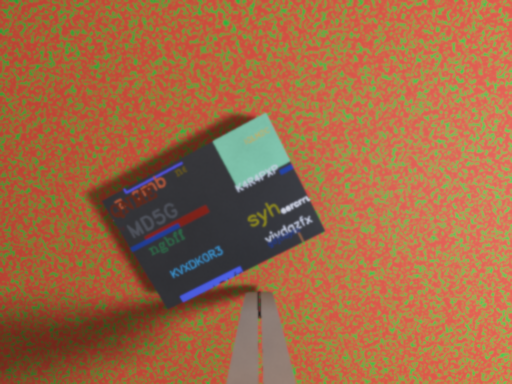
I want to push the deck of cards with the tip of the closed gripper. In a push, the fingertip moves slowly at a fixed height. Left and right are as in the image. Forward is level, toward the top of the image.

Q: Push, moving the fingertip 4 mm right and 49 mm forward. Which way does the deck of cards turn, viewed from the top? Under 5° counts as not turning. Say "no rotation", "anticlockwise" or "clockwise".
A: anticlockwise
